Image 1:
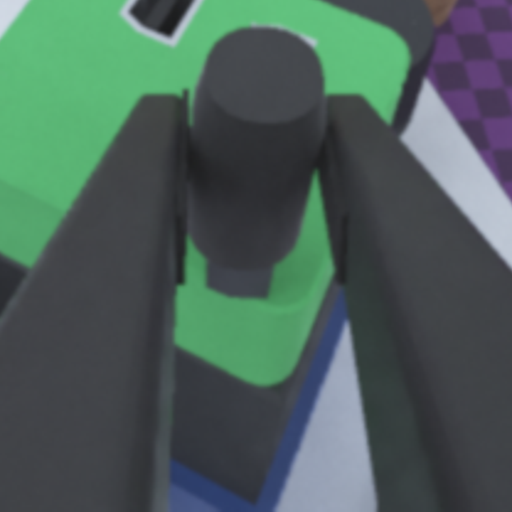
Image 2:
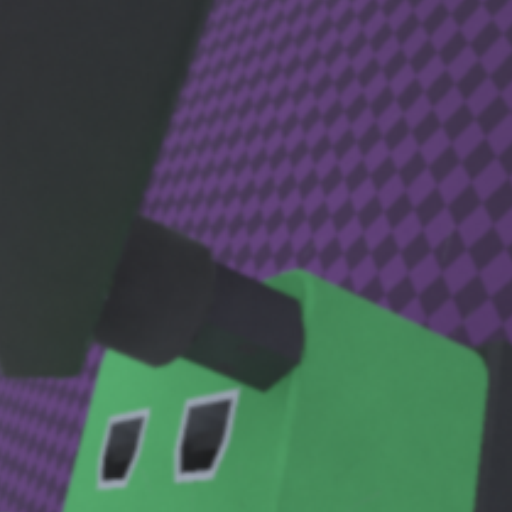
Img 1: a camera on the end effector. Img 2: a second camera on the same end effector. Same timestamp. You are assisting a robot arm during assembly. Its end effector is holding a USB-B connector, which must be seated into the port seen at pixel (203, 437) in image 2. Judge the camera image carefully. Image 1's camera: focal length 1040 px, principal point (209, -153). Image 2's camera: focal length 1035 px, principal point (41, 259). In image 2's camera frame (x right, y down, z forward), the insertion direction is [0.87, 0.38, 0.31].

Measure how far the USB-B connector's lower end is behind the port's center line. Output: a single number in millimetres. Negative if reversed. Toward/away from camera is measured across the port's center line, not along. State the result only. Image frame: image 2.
-7.9
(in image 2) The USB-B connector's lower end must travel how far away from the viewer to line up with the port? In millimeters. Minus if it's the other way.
7.9
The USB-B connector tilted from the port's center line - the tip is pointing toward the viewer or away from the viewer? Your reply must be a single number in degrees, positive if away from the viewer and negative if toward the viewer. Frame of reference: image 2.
0
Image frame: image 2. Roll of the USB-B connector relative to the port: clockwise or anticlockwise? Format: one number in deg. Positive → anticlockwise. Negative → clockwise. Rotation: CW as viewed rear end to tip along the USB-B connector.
26
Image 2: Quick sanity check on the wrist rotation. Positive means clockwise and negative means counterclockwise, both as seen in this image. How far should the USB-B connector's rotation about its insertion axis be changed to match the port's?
26°
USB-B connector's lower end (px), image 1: (235, 265)
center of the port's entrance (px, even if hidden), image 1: (216, 161)
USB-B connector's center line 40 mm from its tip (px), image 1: (263, 76)
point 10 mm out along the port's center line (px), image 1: (220, 120)
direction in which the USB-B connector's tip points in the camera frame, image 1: [-0.05, 0.72, 0.70]
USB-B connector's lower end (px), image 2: (280, 350)
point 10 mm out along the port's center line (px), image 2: (123, 405)
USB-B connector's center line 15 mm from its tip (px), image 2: (154, 295)
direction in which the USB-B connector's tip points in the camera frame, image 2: [0.87, 0.38, 0.31]
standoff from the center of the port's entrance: 0.1 mm
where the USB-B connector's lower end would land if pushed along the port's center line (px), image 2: (281, 351)
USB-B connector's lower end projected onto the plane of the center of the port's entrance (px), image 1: (235, 266)
